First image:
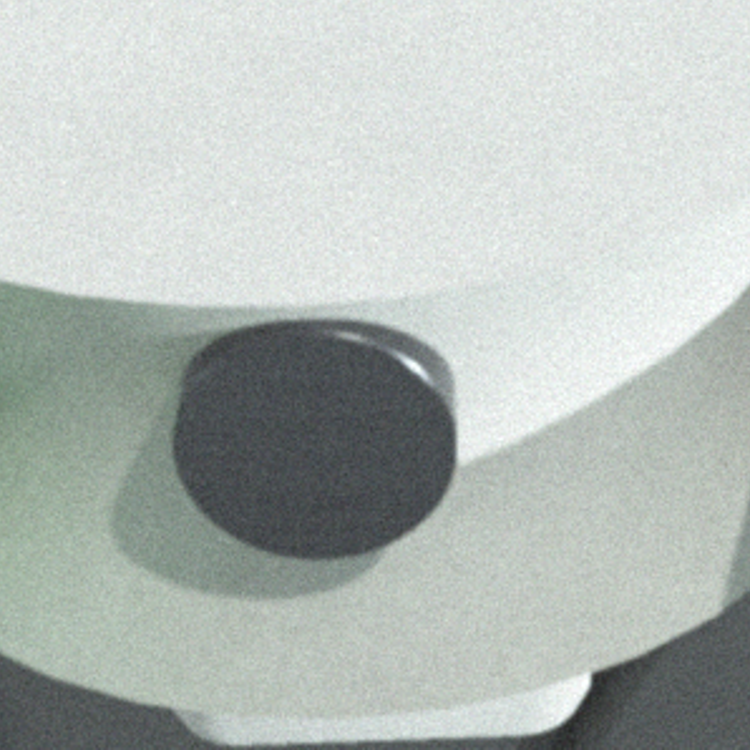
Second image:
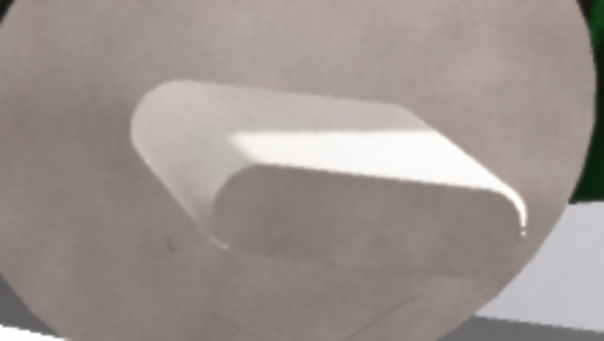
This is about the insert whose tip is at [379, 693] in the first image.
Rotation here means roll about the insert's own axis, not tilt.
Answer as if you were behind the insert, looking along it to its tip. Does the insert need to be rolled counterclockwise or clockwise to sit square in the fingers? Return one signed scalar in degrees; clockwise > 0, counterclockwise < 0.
0
